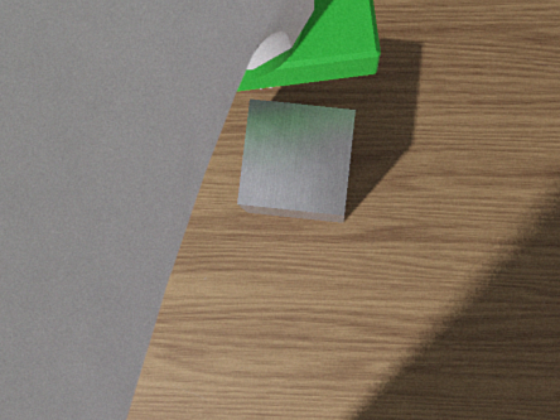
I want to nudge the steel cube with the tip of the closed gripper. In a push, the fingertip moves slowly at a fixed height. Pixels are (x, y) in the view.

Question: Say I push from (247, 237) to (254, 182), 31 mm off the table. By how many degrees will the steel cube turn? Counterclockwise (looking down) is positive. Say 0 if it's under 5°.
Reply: -19
